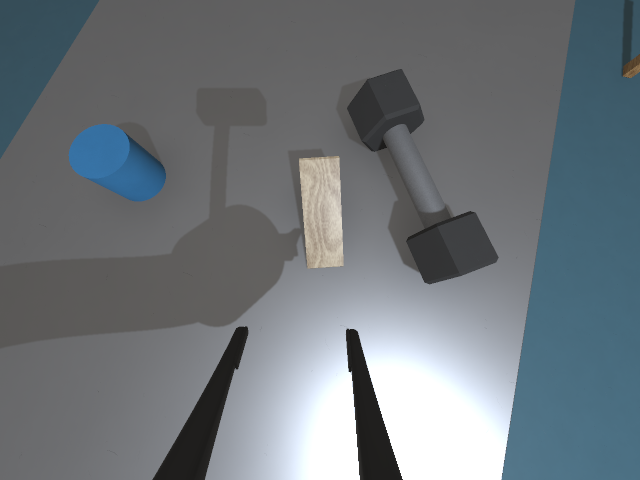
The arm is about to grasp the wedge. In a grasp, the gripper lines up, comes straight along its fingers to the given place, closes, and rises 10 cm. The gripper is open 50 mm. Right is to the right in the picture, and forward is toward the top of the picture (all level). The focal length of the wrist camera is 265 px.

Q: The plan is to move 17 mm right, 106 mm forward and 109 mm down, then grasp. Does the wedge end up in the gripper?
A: Yes

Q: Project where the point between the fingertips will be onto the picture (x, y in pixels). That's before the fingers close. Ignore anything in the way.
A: (325, 204)
